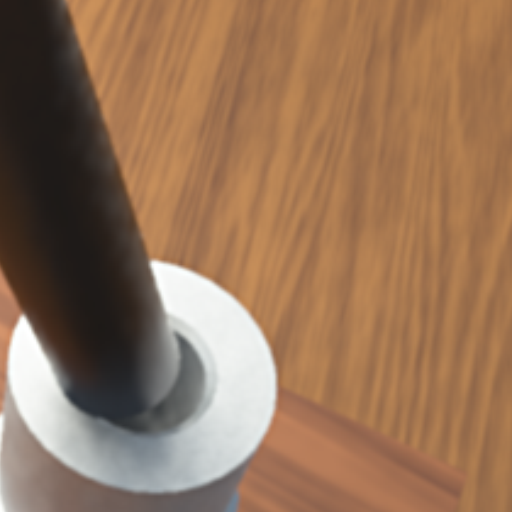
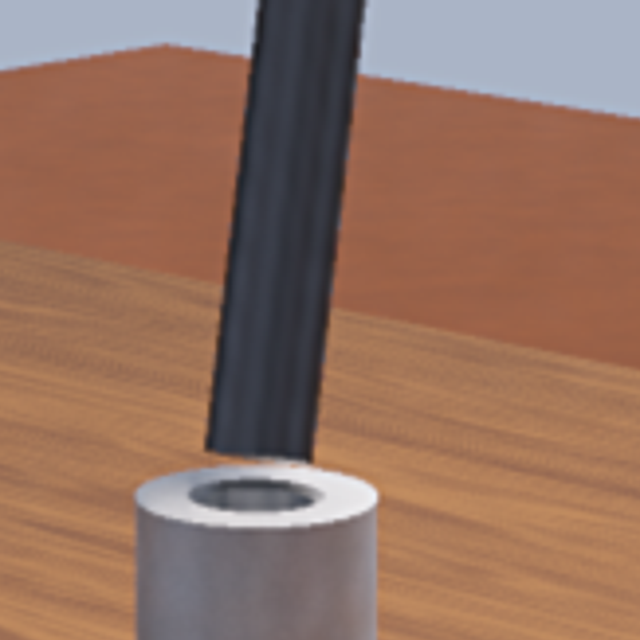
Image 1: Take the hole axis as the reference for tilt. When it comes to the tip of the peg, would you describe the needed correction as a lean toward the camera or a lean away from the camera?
Toward
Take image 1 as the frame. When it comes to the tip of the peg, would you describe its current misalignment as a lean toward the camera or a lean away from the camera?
Away
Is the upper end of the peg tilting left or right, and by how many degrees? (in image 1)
Left, 17 degrees
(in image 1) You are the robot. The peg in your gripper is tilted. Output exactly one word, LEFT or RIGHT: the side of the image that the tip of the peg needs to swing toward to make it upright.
LEFT
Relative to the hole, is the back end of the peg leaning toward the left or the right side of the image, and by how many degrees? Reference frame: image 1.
Toward the left side, 17 degrees
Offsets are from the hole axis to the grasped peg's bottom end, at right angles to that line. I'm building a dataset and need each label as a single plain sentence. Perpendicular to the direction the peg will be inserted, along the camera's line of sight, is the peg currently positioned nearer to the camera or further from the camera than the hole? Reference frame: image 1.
It is positioned nearer to the camera.
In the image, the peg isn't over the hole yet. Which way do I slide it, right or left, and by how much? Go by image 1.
Right, 2.9 mm
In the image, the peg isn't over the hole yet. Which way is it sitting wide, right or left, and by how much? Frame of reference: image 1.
Left, 2.9 mm
